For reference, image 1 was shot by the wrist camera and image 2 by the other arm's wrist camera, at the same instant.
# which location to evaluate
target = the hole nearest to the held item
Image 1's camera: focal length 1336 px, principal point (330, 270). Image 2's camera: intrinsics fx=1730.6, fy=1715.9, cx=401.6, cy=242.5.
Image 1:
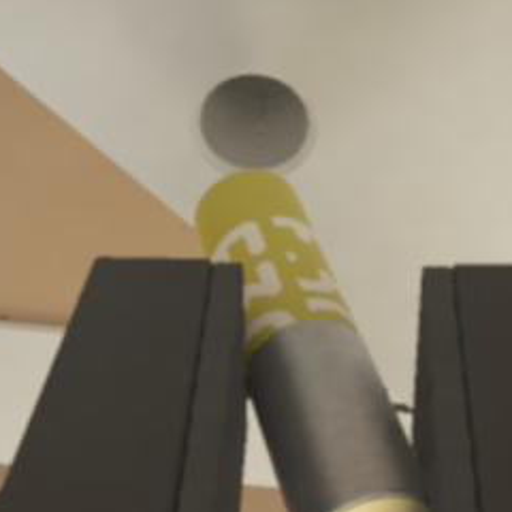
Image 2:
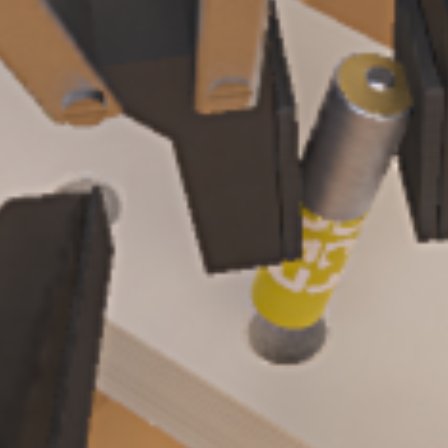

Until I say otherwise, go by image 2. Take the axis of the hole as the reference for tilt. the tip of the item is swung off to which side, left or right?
left
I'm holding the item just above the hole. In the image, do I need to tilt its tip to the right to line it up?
Yes
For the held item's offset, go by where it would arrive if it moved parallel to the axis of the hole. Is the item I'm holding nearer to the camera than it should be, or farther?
It's nearer than it should be.
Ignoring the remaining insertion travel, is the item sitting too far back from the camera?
No.
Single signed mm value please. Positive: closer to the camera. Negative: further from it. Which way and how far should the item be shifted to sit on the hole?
-2.9
